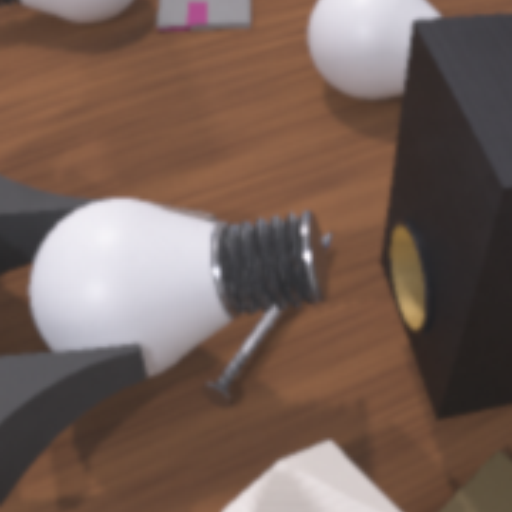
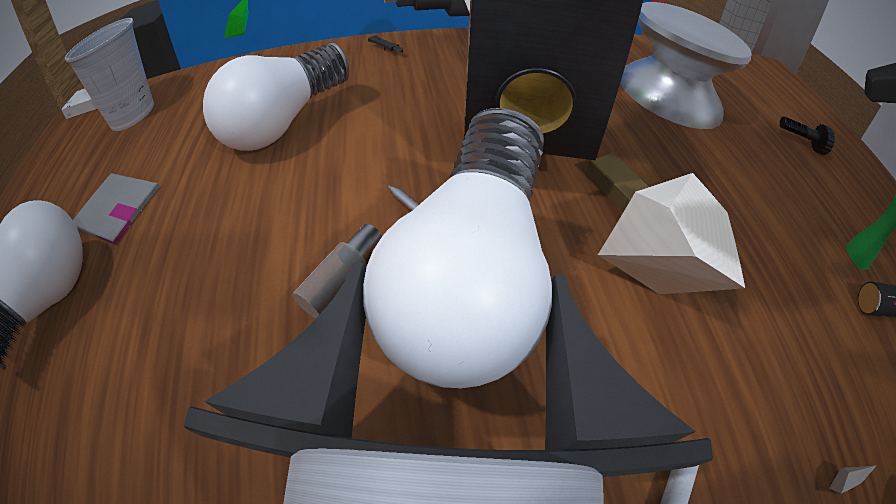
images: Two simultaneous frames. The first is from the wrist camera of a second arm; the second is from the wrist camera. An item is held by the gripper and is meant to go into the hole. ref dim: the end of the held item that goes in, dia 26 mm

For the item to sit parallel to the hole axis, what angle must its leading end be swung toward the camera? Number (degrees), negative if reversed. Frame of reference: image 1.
-19
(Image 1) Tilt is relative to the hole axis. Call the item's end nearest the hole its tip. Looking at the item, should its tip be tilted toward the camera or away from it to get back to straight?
away
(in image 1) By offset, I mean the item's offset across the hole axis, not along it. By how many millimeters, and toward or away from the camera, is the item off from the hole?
6.4 mm away from the camera.
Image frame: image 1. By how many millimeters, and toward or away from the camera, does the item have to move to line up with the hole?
6.4 mm toward the camera.
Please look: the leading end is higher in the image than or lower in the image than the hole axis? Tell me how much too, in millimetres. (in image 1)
higher, 9.2 mm
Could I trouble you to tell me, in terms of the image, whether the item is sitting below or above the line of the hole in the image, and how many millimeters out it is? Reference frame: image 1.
Above, 9.2 mm
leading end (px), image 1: (319, 256)
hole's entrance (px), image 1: (407, 277)
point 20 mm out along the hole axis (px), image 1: (333, 289)
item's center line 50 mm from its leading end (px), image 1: (143, 286)
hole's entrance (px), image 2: (536, 104)
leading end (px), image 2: (507, 133)
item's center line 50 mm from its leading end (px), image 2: (464, 271)
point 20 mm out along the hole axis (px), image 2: (540, 136)
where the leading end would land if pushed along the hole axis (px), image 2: (506, 100)
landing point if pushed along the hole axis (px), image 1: (395, 244)
